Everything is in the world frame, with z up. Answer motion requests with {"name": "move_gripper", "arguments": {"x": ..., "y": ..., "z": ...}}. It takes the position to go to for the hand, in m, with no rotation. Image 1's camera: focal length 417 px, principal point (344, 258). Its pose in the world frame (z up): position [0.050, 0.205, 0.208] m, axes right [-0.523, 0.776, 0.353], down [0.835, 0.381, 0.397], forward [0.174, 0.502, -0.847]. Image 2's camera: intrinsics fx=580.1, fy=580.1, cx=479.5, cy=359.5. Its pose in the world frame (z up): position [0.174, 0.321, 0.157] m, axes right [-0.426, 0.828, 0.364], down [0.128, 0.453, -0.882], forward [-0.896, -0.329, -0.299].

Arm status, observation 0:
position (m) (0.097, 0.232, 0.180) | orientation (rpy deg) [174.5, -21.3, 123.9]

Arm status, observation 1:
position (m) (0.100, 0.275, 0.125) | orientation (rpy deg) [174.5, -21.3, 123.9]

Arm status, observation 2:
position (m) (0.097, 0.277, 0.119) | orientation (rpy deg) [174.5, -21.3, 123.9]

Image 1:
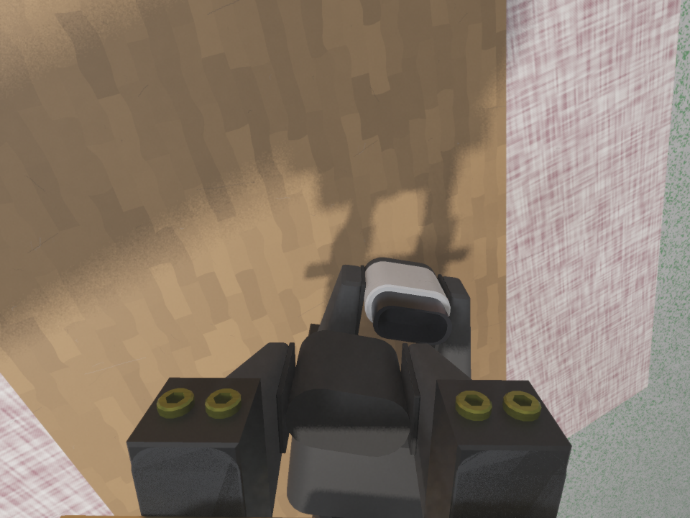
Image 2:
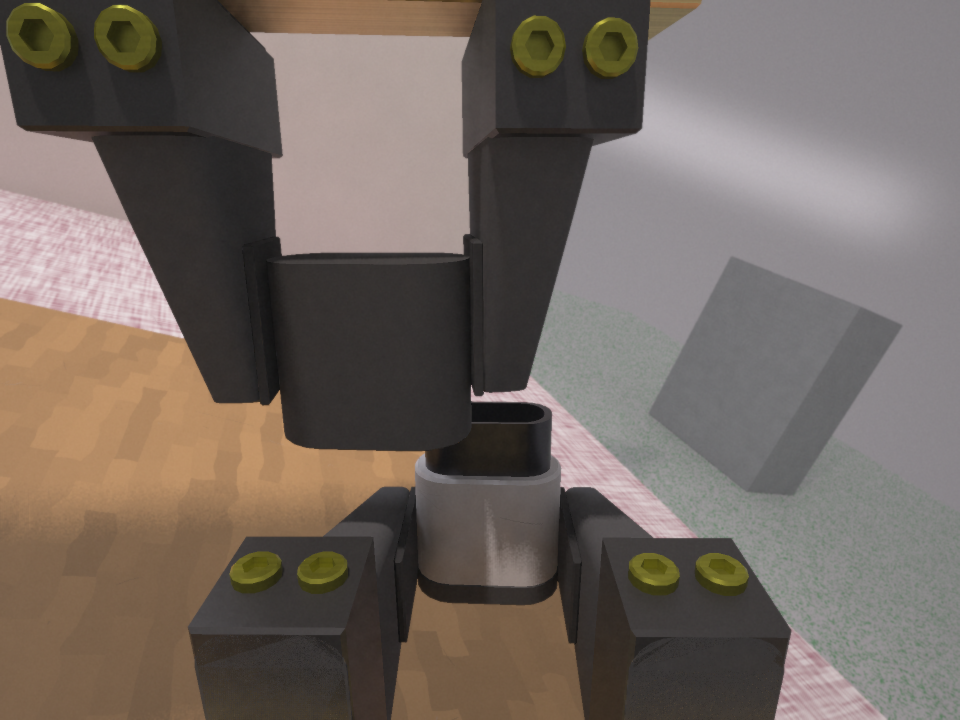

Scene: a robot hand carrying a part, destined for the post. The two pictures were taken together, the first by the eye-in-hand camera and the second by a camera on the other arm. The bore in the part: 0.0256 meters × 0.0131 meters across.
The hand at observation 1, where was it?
(0.100, 0.275, 0.125)
